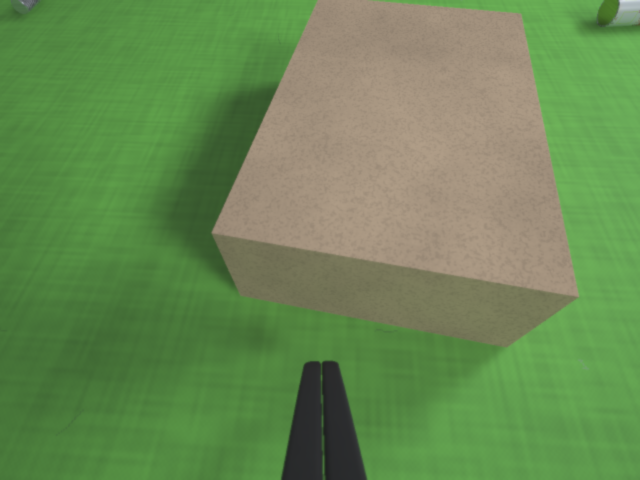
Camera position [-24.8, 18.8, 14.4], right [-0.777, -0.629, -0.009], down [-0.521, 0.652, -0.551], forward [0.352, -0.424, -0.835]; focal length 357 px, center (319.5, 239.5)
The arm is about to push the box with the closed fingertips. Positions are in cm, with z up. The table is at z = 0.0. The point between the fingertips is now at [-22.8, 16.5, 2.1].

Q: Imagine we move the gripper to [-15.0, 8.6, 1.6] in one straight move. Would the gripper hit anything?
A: Yes.
